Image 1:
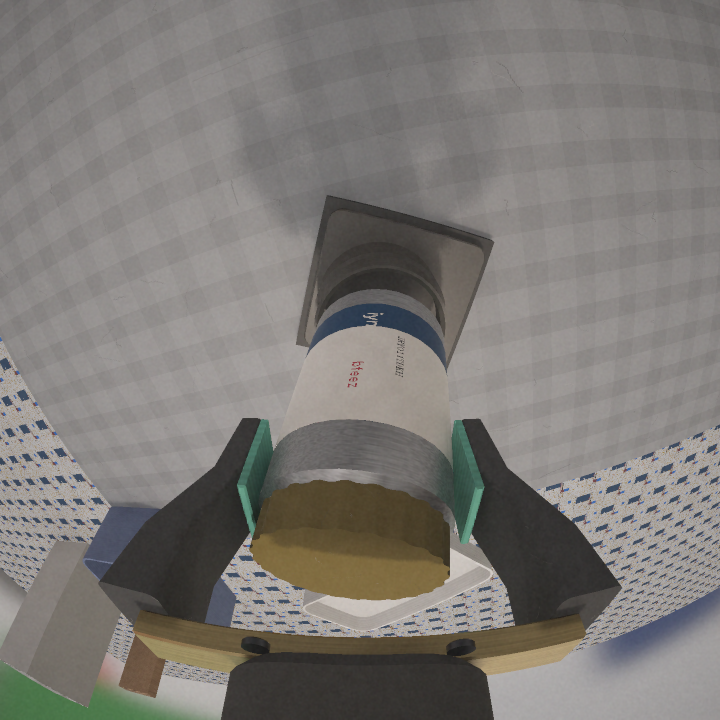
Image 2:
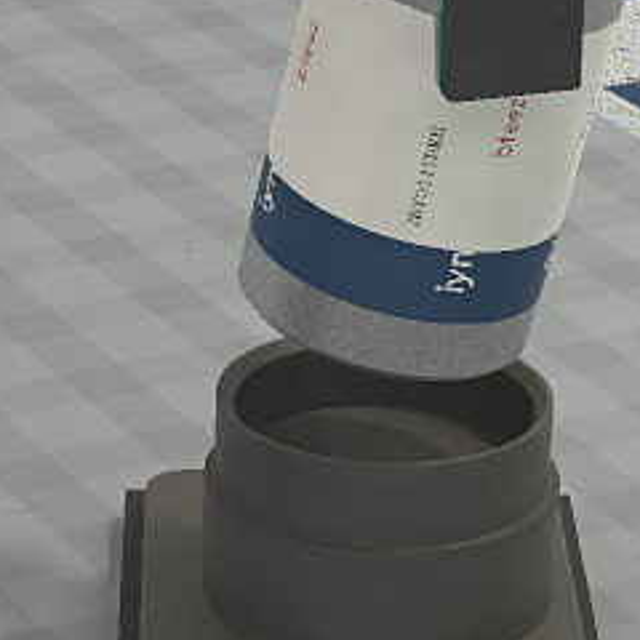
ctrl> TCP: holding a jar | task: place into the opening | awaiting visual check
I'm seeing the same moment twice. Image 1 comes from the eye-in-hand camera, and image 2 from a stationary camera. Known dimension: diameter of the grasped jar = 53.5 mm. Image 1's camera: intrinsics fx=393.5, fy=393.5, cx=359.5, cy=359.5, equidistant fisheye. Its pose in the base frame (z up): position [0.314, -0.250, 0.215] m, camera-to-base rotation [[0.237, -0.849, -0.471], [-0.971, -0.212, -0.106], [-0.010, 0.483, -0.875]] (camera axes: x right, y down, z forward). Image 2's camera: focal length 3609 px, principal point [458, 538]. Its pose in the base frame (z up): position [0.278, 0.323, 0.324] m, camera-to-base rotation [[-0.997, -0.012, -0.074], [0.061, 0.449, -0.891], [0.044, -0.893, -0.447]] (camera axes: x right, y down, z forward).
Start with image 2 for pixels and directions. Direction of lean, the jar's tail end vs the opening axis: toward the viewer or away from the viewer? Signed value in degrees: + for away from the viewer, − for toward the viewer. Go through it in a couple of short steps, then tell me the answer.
If it were straight, the jar would be seen about 67° from end-on
It's seen about 65° from end-on
Its tail end leans 67 - 65 = 2° toward the viewer, so its leading end points away from the viewer
Answer: -2
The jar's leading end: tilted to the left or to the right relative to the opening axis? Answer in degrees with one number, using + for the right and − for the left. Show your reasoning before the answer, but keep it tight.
Leading end at [380, 312]
30 mm back along its center line: [420, 163]
If it were straight, that would be at [386, 155]
The difference has a component of 33.9 px to the right
At about 5.69 px/mm, that's 33.9 / 5.69 = 6.0 mm
Its tail end leans asin(6.0 / 30) = 12° that way, so its leading end points to the left
Answer: -12
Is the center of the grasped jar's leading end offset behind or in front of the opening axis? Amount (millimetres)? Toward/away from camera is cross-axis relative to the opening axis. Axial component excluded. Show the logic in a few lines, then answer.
Image 2: leading end at [380, 312], opening at [385, 393]
Image 1: leading end at [379, 343], opening at [381, 330]
Let g be the gap along the axis, d the offset away from image 2's camera, and s the offset to the right in image 2
s ≈ -1.4 mm
In image 2 it looks 14.5 mm out along the axis: 0.91 g + 0.41 d = 14.5
In image 1 it looks -1.3 mm across the axis (right is positive): 0.92 d - 0.4 s = -1.3
Solving: g = 16.8 mm, d = -2.0 mm
Answer: 2.0 mm in front
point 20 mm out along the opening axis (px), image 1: [383, 351]
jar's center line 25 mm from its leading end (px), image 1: [374, 384]
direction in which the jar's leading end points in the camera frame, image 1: [0.12, -0.63, 0.77]
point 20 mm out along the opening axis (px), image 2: [389, 292]
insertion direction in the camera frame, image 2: [-0.04, 0.89, 0.45]
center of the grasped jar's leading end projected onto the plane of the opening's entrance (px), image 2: [377, 397]
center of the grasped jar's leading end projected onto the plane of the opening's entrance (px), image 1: [378, 326]
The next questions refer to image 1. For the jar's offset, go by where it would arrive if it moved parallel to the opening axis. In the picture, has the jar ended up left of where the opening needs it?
Yes
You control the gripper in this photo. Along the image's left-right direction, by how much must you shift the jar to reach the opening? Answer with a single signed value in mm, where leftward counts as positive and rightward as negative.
-1.3 mm
